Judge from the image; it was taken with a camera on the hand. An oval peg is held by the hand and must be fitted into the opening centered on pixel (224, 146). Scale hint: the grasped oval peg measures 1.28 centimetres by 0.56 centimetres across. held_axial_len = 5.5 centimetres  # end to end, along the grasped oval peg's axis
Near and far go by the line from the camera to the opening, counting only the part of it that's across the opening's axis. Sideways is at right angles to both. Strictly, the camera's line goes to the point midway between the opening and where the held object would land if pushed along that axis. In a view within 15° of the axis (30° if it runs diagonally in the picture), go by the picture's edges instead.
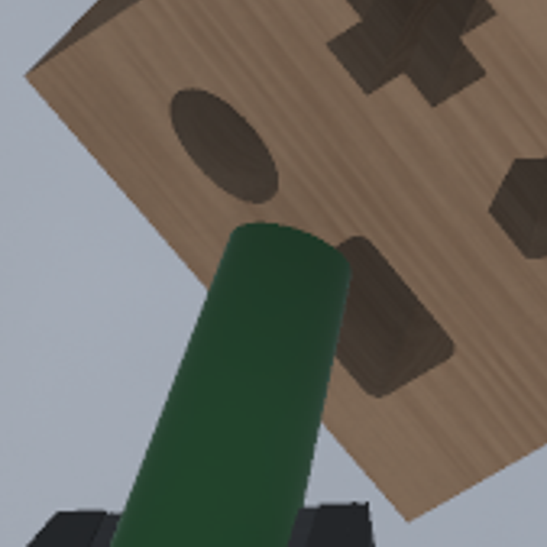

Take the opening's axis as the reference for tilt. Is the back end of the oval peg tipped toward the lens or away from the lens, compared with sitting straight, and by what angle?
Toward the lens, 13°
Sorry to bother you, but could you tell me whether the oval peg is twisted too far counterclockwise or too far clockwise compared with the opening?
Counterclockwise
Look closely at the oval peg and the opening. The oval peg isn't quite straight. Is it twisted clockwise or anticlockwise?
anticlockwise
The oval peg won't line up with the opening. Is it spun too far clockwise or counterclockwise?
It's spun 29° too far counterclockwise.
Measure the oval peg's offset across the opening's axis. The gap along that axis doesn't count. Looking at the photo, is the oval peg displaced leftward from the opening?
No
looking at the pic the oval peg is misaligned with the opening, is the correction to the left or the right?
to the left
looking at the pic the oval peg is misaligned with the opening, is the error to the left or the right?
to the right
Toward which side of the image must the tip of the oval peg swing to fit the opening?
Right
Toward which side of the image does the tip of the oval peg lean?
Left
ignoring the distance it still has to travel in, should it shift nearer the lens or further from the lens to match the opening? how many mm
nearer the lens, 7 mm
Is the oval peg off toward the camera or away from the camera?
away from the camera
